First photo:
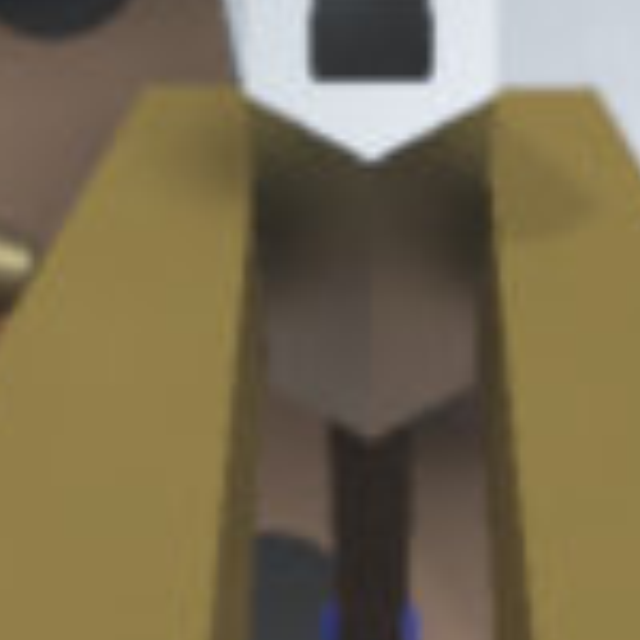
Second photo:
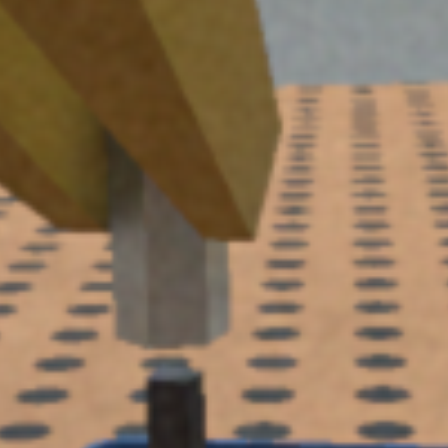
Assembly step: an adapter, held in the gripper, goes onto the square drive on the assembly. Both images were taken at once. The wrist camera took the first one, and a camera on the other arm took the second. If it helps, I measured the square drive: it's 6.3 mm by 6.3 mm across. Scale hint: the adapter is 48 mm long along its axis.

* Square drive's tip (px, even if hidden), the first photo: (371, 358)
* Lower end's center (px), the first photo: (371, 331)
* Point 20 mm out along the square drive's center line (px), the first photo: (371, 253)
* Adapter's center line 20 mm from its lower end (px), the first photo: (371, 222)
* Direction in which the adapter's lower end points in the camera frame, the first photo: [0.00, 0.38, 0.93]
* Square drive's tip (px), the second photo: (174, 374)
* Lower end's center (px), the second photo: (173, 335)
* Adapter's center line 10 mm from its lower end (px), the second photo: (170, 262)
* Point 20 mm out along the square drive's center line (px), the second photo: (169, 227)
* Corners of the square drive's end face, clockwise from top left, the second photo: (143, 378), (162, 365), (205, 369), (186, 382)
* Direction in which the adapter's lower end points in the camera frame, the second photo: [0.03, 0.94, 0.33]
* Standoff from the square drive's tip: 5.4 mm
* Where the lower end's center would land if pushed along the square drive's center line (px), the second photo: (174, 374)
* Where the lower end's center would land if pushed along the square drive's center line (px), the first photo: (371, 358)
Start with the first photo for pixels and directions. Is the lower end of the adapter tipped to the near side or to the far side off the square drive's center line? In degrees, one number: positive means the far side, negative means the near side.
0
